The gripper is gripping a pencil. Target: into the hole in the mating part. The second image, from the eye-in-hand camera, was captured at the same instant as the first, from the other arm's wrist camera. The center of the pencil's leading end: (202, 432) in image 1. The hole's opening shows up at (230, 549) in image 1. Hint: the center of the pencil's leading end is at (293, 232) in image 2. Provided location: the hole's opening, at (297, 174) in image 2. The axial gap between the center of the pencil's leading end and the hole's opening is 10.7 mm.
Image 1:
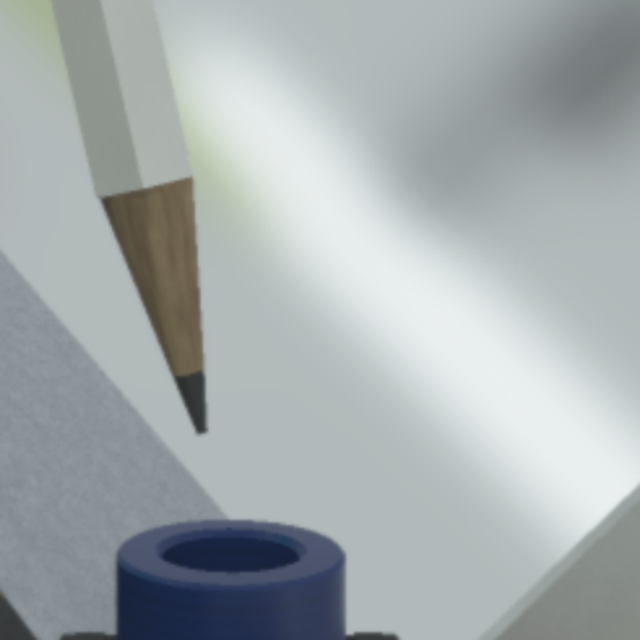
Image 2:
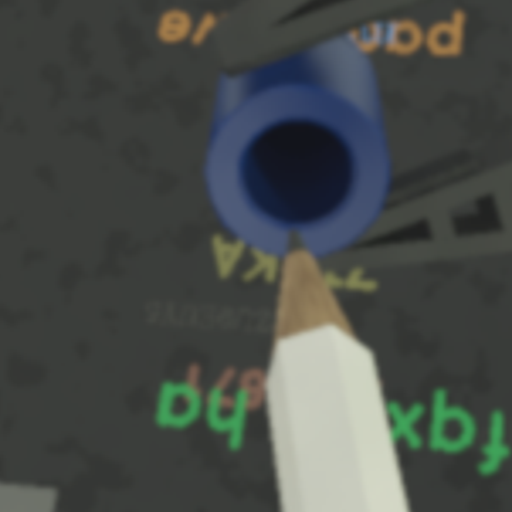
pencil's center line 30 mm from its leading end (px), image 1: (132, 127)
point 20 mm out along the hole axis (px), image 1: (230, 337)
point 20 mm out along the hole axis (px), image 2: (297, 239)
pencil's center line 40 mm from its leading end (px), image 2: (338, 478)
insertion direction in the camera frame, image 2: [-0.01, -0.26, 0.96]
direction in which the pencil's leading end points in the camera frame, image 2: [-0.11, -0.45, 0.89]
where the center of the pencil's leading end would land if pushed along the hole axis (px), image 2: (293, 198)
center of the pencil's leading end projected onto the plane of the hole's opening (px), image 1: (202, 545)
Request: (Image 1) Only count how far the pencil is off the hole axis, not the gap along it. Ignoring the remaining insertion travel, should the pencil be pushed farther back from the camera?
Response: No.
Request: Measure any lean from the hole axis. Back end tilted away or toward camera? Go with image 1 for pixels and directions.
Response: toward
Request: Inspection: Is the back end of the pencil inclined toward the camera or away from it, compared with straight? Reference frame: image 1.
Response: The back end is inclined 3° toward the camera.
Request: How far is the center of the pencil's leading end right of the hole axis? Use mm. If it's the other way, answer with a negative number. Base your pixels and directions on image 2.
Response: -0.5
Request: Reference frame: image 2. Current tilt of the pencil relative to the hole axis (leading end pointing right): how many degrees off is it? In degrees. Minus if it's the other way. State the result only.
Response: -6
